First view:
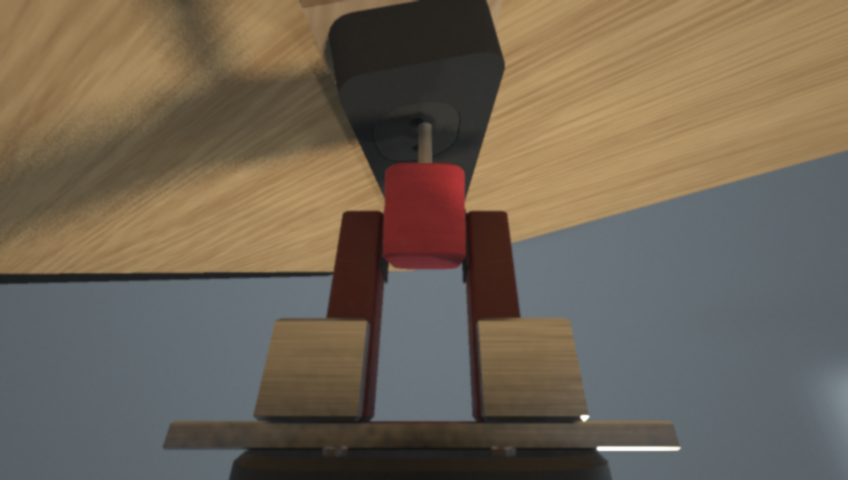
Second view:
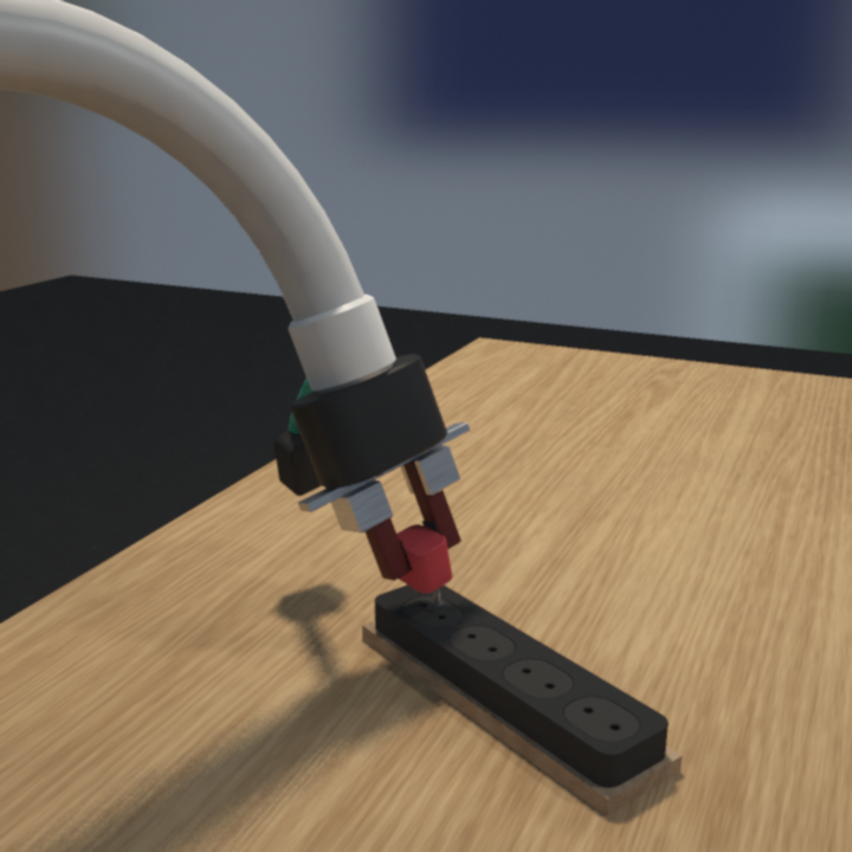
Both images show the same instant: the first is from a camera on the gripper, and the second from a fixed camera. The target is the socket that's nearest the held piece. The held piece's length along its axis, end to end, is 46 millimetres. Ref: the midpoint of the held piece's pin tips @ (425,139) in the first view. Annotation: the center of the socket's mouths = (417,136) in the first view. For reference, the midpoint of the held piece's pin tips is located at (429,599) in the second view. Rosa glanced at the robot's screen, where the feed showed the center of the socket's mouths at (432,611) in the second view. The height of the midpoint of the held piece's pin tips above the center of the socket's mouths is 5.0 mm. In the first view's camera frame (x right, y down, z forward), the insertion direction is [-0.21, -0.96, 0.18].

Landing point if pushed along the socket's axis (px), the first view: (423,126)
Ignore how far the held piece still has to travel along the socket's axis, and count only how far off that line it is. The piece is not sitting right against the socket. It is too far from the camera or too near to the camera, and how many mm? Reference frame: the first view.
Too near to the camera, by 5.8 mm.
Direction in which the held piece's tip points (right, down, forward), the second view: [0.16, 0.89, 0.43]
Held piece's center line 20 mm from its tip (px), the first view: (425,191)
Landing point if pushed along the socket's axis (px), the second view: (429,606)
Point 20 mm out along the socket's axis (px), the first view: (427,184)
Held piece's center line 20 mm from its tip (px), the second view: (424,573)
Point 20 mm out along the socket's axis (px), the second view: (432,582)
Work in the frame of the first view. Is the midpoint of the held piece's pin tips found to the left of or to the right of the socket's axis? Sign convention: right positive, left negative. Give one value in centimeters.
0.29
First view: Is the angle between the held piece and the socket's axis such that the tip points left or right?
Right
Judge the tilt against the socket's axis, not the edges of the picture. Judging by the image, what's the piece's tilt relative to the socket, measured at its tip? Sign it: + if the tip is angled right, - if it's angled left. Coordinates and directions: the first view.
12°
